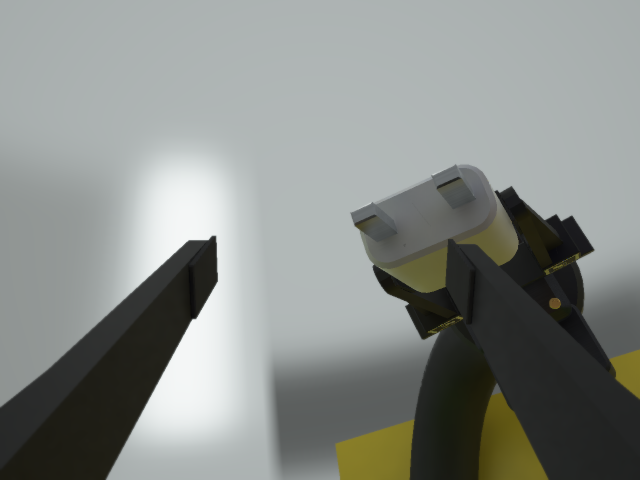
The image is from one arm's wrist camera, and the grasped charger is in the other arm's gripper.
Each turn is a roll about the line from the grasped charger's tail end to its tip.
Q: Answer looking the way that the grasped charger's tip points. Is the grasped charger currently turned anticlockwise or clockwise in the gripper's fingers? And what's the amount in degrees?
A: 7° anticlockwise

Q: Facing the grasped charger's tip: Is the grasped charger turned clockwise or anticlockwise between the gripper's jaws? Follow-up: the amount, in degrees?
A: 7° clockwise

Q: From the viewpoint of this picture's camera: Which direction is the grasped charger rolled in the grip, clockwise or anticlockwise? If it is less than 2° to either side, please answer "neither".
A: clockwise

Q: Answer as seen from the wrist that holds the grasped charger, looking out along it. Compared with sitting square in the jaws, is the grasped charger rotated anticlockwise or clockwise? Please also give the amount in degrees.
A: 7° anticlockwise
